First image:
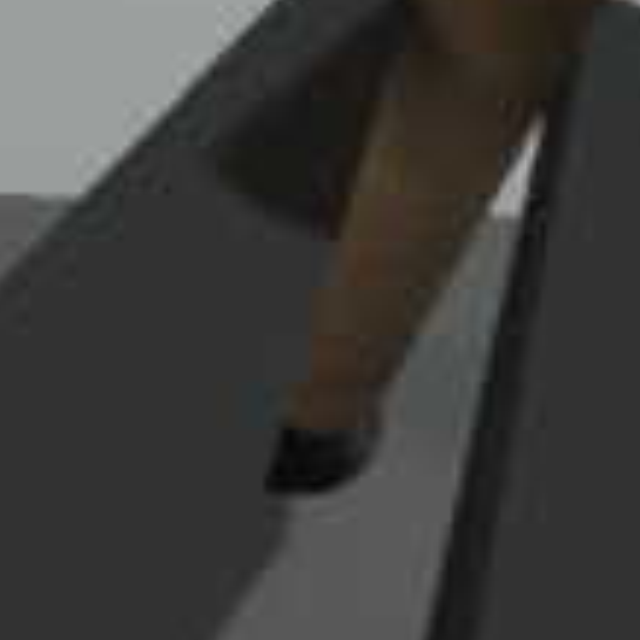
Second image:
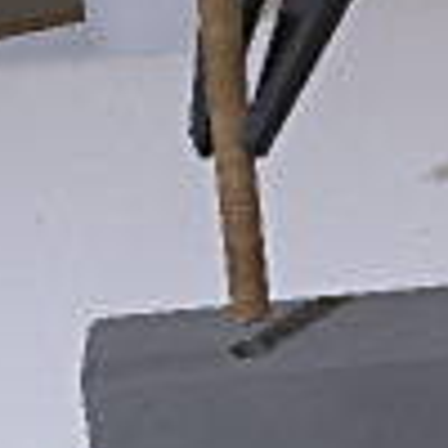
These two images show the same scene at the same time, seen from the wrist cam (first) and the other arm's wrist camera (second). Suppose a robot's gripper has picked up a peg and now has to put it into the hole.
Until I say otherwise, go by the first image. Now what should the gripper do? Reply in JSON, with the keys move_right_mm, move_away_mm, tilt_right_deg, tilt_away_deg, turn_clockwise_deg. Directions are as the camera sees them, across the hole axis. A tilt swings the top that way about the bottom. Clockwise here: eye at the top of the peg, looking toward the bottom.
{"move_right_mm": 0.0, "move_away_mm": 0.2, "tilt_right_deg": -1, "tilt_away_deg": 0, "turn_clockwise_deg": 0}
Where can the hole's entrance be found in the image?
(296, 413)
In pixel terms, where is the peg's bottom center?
(317, 372)
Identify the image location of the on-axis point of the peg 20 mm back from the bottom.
(413, 182)
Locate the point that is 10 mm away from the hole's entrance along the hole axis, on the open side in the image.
(338, 327)
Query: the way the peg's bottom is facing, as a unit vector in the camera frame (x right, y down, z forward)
[-0.32, 0.46, 0.83]
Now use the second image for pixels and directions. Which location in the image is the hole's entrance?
(254, 348)
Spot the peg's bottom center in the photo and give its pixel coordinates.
(251, 317)
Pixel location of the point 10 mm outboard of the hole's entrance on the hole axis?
(248, 293)
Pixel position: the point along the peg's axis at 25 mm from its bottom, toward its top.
(236, 173)
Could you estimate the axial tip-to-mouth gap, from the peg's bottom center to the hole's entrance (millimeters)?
5
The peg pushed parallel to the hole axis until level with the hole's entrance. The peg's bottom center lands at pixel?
(254, 347)
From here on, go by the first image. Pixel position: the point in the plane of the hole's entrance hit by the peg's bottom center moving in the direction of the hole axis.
(295, 417)
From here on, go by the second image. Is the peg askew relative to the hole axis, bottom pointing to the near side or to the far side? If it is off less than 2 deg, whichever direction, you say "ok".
ok
